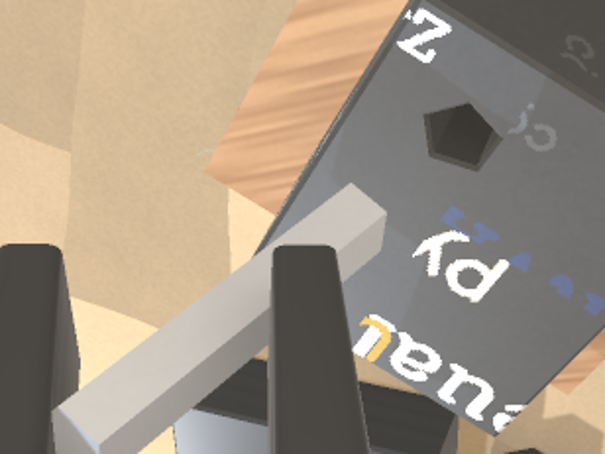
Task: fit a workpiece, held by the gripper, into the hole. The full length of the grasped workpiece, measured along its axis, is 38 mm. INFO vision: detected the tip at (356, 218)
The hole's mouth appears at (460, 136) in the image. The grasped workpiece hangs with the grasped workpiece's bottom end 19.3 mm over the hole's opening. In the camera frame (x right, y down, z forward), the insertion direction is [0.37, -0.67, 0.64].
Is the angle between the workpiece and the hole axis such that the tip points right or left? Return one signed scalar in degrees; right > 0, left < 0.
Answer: 17
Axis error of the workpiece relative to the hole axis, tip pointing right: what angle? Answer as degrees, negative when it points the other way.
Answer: 17
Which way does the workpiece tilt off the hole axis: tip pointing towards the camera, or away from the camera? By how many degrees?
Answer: Away, 1°
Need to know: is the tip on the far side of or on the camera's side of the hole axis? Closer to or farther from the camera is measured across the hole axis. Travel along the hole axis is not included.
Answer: Camera's side
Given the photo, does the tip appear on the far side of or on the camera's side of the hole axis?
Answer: Camera's side
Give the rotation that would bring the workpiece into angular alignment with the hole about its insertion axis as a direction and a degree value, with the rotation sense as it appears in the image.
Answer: clockwise 22 deg
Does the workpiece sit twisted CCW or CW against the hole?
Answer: It sits twisted 22° CCW.
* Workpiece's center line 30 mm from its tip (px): (140, 390)
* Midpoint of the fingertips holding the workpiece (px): (170, 310)
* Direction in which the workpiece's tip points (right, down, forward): [0.61, -0.51, 0.61]
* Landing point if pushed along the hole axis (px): (418, 101)
